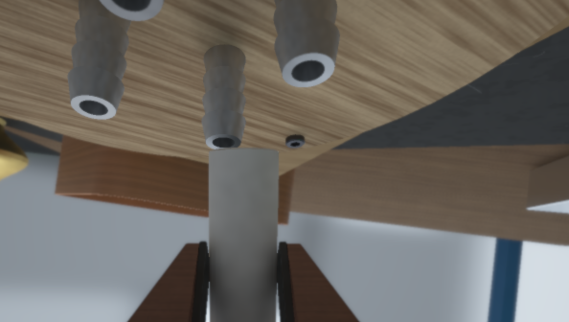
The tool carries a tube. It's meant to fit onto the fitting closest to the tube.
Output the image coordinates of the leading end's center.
(243, 151)
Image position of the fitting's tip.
(223, 142)
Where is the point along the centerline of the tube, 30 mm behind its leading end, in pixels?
(242, 312)
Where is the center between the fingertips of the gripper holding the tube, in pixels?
(242, 253)
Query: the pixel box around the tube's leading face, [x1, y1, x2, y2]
[208, 147, 278, 154]
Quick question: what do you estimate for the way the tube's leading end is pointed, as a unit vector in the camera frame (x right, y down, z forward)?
[0.00, -1.00, -0.10]
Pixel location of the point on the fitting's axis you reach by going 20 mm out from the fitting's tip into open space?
(221, 249)
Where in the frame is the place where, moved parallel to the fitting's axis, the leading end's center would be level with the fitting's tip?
(243, 140)
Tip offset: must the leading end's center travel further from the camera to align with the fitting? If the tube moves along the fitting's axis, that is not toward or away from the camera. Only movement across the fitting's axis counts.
yes
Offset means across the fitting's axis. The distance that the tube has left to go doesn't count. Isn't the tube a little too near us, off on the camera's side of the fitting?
Yes
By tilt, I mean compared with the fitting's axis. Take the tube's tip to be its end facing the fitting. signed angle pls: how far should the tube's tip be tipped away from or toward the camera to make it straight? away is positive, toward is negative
+20°
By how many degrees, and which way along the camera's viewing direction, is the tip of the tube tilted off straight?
20° toward the camera
